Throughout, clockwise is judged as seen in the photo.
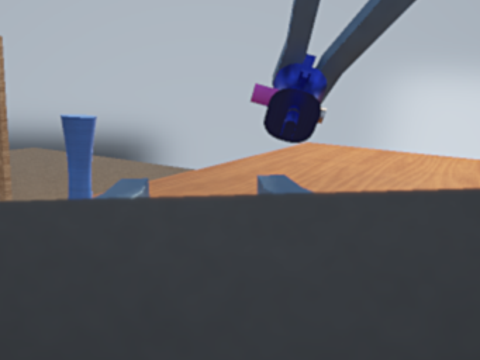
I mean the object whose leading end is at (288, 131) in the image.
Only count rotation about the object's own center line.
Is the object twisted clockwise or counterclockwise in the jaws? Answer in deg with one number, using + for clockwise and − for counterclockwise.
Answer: -11
